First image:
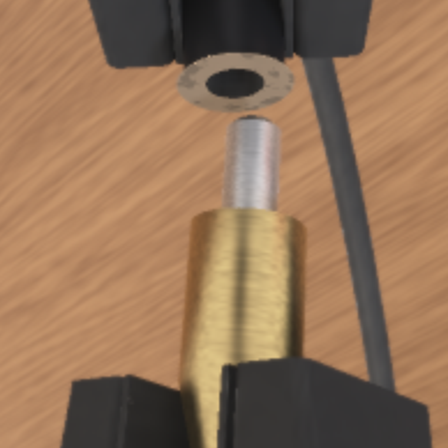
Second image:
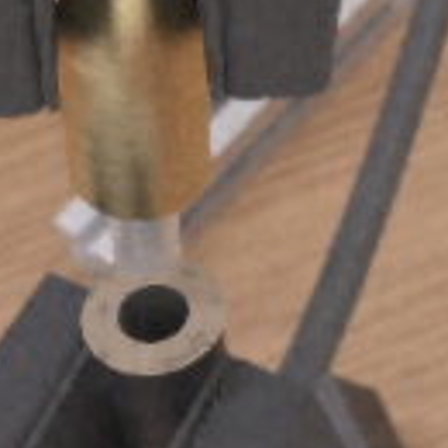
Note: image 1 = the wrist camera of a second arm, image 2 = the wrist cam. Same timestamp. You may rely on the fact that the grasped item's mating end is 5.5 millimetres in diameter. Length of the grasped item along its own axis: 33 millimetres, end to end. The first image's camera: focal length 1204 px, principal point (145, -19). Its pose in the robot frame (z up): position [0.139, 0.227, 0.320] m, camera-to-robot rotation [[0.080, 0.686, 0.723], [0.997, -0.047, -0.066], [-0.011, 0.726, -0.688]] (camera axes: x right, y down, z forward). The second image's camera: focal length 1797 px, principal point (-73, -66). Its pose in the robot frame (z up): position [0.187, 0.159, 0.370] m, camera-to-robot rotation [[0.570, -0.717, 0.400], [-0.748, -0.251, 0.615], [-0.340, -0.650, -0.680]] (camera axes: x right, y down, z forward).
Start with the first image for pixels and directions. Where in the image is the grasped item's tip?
(254, 123)
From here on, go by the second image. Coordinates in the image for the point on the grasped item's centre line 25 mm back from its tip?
(128, 34)
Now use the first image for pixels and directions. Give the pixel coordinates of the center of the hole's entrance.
(235, 83)
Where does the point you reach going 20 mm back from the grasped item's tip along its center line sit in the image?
(243, 321)
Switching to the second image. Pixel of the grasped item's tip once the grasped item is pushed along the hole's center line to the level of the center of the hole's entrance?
(153, 282)
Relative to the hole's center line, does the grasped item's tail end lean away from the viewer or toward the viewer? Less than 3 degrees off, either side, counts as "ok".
ok
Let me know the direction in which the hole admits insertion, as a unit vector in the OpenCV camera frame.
[0.25, 0.75, 0.61]
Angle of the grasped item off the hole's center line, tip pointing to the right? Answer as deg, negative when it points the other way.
-7
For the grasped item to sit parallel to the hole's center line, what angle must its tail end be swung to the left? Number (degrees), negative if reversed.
7
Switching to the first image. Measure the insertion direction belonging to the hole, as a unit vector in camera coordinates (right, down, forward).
[0.00, -0.82, 0.58]
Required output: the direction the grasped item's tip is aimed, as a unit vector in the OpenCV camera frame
[0.09, -0.86, 0.50]
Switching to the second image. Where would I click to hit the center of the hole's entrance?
(153, 313)
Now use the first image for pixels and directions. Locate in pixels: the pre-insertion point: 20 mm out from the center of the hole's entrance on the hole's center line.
(244, 273)
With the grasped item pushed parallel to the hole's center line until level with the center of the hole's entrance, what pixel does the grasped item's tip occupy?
(252, 95)
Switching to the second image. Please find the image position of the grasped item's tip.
(146, 258)
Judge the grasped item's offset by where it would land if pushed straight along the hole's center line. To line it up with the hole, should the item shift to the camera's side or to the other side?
the camera's side
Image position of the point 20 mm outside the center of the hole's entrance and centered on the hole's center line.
(105, 146)
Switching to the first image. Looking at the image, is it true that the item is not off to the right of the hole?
No
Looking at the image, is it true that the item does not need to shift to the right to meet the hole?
Yes
